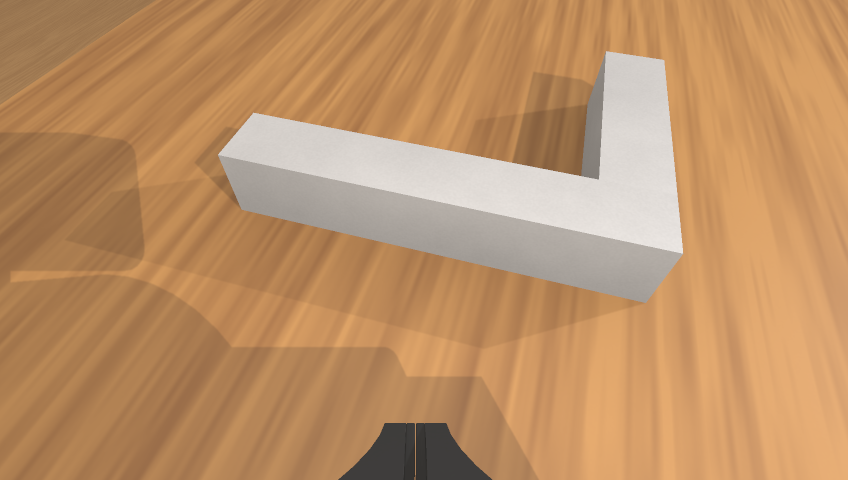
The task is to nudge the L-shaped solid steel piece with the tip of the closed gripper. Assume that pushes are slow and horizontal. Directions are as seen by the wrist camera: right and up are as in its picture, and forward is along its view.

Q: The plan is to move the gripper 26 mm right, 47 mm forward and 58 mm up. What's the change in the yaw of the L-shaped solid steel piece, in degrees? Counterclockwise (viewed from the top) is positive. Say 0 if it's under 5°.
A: 0

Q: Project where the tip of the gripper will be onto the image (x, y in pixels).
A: [499, 193]

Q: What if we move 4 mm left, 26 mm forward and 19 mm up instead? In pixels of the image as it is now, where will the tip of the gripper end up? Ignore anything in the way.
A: [403, 329]

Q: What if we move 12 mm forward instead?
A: [416, 417]
